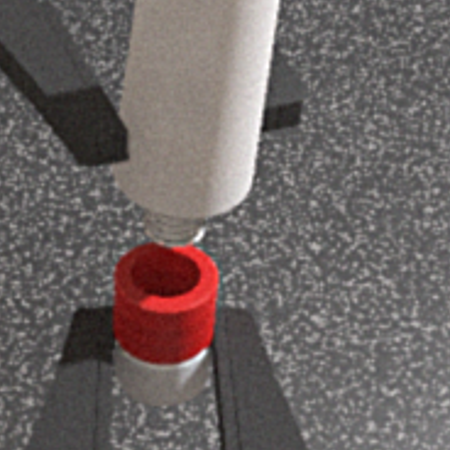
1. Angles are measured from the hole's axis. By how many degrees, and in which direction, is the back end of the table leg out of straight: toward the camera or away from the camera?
3°, toward the camera
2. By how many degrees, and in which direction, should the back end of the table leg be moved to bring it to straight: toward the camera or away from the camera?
3°, away from the camera
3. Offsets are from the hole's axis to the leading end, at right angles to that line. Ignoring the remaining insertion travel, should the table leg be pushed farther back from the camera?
No.
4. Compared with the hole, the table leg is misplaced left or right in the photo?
Right
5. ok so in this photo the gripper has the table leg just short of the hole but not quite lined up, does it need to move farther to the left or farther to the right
farther to the left
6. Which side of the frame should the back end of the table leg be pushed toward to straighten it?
Left
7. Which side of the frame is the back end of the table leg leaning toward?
Right
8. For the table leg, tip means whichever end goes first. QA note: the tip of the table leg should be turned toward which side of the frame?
Right
